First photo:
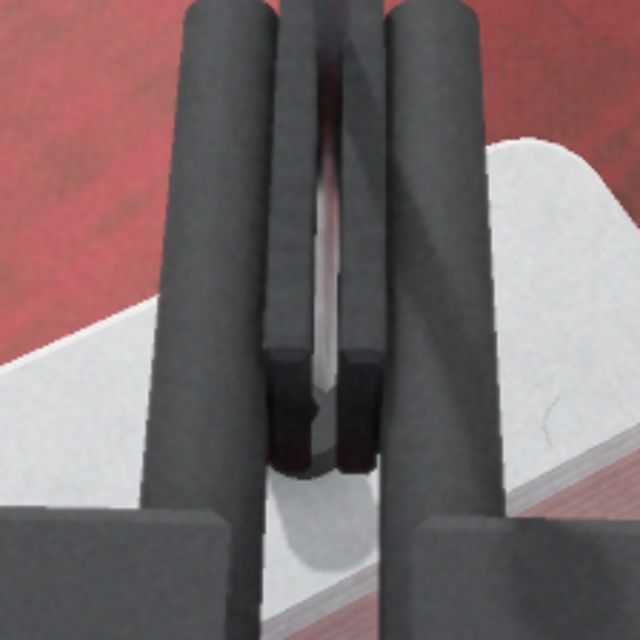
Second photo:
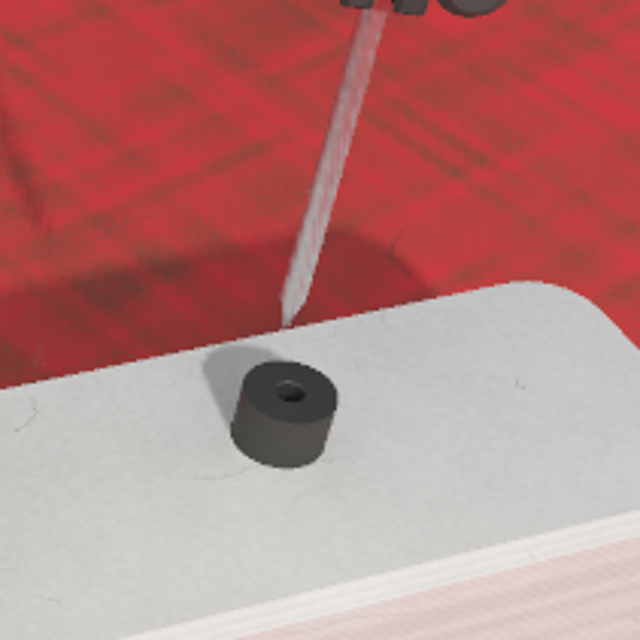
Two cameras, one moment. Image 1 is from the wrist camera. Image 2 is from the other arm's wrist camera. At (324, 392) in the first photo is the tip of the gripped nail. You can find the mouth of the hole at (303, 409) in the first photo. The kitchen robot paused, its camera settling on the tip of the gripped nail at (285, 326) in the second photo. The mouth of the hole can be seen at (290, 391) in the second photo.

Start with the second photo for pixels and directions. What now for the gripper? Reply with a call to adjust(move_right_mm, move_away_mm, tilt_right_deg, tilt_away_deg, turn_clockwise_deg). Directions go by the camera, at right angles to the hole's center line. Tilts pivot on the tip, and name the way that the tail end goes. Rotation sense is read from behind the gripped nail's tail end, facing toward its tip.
adjust(2.0, -0.8, 0, 0, 0)
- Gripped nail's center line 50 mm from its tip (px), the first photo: (331, 32)
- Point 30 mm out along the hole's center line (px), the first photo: (302, 239)
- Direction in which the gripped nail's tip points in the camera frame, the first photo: [0.00, 0.60, 0.80]
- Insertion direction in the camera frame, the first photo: [0.00, 0.60, 0.80]
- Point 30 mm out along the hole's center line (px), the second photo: (373, 104)
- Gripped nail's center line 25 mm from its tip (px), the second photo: (353, 79)
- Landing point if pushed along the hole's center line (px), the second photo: (270, 380)
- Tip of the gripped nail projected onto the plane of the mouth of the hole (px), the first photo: (323, 422)
